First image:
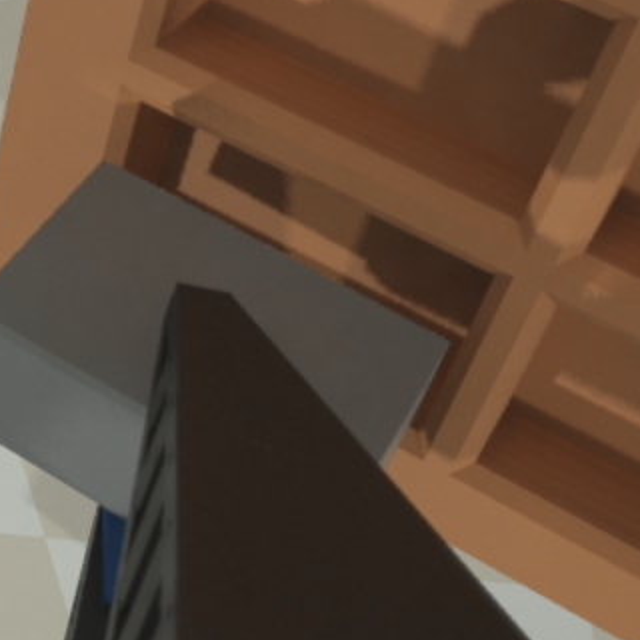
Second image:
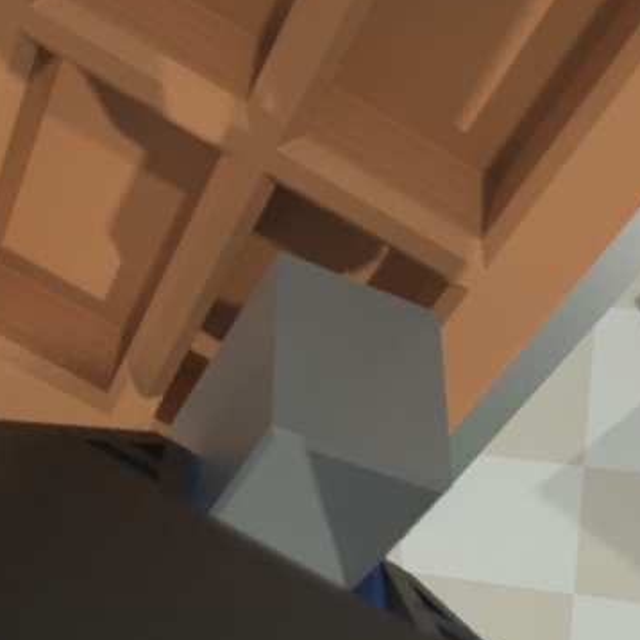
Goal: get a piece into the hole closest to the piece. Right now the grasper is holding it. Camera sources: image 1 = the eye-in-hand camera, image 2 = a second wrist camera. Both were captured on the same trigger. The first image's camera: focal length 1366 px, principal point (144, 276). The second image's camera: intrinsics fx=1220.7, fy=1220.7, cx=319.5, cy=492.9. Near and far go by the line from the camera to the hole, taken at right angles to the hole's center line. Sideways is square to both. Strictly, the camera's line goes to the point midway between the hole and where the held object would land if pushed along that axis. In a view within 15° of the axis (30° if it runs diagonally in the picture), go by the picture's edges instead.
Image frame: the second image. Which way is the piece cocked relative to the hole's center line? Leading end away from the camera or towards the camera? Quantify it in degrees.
Towards, 1°

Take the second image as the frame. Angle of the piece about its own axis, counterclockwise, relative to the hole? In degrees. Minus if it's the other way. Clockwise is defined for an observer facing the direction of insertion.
-2

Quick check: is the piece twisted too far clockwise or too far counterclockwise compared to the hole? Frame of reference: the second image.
clockwise
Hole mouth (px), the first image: (273, 273)
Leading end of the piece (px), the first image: (255, 302)
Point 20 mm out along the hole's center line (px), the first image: (196, 350)
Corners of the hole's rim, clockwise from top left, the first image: (132, 105), (489, 282), (414, 440), (89, 265)
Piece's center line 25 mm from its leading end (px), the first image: (144, 453)
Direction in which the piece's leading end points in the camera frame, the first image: [0.51, -0.62, 0.60]
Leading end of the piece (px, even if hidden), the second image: (280, 392)
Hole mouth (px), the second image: (283, 365)
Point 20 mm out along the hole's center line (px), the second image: (236, 469)
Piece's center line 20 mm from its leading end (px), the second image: (276, 517)
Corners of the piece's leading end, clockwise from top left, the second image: (282, 253), (430, 310), (279, 503), (151, 463)
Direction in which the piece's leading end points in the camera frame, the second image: [0.01, -0.78, 0.62]
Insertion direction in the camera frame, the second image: [0.26, -0.69, 0.68]
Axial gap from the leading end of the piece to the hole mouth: 5 mm
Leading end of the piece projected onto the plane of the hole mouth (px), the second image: (292, 366)
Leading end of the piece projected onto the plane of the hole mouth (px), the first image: (275, 282)

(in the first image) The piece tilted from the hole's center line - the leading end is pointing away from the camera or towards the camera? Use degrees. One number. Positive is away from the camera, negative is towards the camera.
-15

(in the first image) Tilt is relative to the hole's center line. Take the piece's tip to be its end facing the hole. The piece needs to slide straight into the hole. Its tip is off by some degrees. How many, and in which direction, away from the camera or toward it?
15 degrees, toward the camera.
